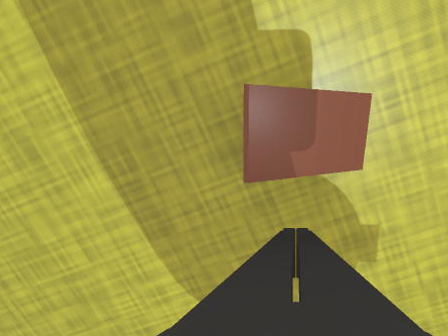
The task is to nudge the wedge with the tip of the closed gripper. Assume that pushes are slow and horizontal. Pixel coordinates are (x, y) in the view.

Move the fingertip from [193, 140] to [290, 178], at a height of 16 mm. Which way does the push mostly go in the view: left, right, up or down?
right

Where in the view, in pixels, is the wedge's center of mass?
[295, 131]

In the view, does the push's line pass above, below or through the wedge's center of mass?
Below it

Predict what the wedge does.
It slides, and turns counterclockwise by about 35° (seen from above).
